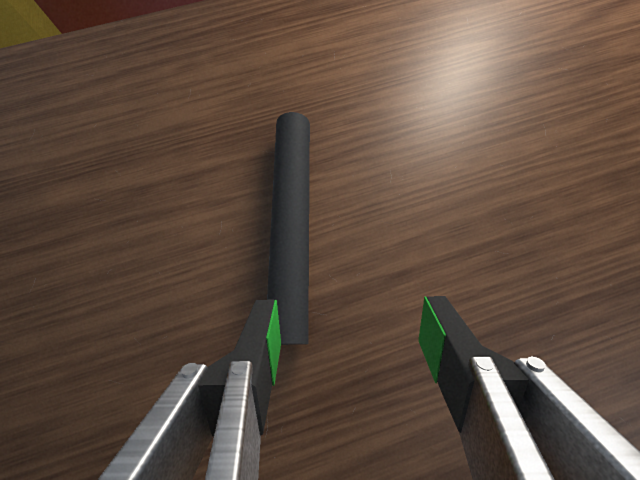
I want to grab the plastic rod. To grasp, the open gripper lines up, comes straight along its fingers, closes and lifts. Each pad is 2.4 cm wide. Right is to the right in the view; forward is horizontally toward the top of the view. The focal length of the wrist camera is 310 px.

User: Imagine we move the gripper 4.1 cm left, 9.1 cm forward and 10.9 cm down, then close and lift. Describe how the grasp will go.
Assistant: It's held firmly, and lifts cleanly.
